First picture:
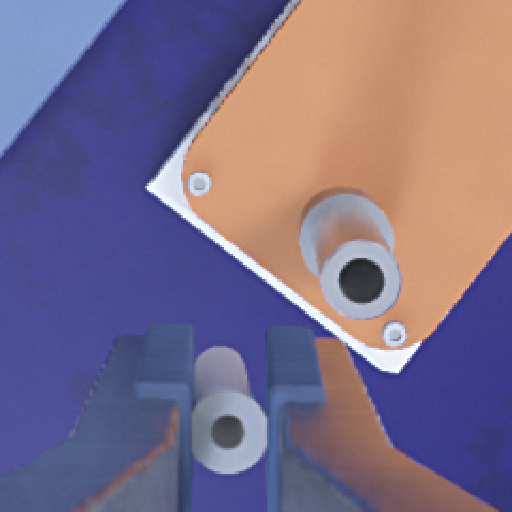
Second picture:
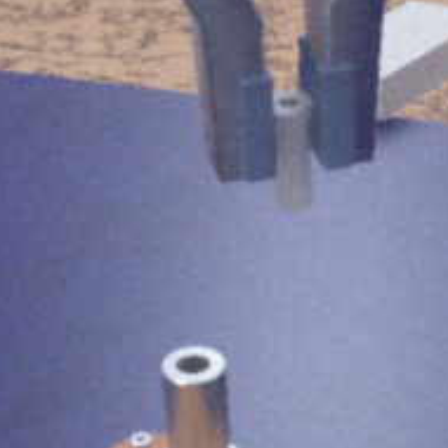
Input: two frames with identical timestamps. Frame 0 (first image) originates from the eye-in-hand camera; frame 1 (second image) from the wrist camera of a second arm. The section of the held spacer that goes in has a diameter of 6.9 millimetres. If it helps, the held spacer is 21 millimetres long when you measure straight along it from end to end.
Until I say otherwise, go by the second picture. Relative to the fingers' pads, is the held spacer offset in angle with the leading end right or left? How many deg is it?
Right, 3°
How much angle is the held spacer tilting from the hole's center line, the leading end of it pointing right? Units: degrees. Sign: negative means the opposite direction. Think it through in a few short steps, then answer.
Leading end at (295,200)
20 mm back along its center line: (288,106)
If it were straight, that would be at (292,102)
The difference has a component of 4.8 px left
At about 5.55 px/mm, that's 4.8 / 5.55 = 0.9 mm
Its back end leans asin(0.9 / 20) = 3° that way, so its leading end points right
=> +3
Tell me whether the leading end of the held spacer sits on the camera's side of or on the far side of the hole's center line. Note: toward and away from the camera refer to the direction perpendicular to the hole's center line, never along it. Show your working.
The second picture: leading end at (295,200), hole at (193,364)
The first picture: leading end at (219,372), hole at (361,280)
Let g be the gap along the axis, d the offset away from the second picture's camera, and s the offset to the right in the second picture
s ≈ 20.9 mm
In the second picture it looks 29.4 mm out along the axis: 0.83 g + 0.55 d - 0.02 s = 29.4
In the first picture it looks 4.8 mm out along the axis: 0.3 g + 0.8 d - 0.51 s = 4.8
Solving: g = 30.8 mm, d = 7.8 mm
=> Far side
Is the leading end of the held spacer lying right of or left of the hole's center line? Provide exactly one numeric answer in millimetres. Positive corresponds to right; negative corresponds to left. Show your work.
Leading end at (295,200), hole at (193,364)
Gap along the axis ≈ 30.6 mm
Pushed straight in, it lands at (298,337)
Its miss has a component of 106.5 px right
Scale that way ≈ 5.08 px/mm
Offset = 106.5 / 5.08 = 21.0 mm
=> +21.0
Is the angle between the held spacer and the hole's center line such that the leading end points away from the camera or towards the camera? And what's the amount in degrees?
Away, 3°
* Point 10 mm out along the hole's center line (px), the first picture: (369,300)
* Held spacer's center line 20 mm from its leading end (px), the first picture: (227,429)
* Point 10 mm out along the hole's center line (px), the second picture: (190,321)
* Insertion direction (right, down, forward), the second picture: [0.08, 0.83, 0.55]
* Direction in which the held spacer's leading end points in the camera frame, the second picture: [0.12, 0.80, 0.59]
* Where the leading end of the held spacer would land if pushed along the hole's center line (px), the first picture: (221,299)
